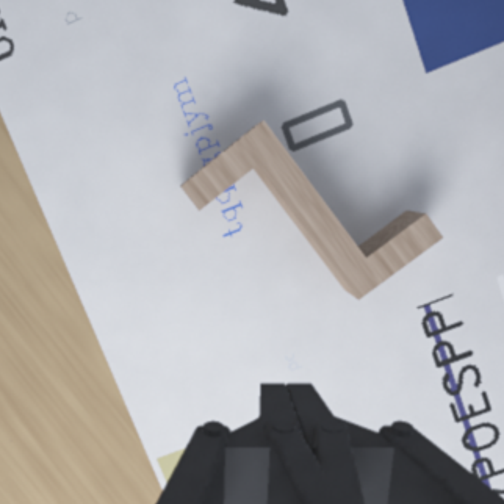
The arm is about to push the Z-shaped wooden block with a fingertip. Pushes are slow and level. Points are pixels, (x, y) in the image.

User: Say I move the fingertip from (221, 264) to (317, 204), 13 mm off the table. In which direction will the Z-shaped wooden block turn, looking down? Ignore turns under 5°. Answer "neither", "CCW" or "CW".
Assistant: neither

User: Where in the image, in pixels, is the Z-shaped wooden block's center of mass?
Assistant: (306, 210)

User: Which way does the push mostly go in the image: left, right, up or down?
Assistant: right
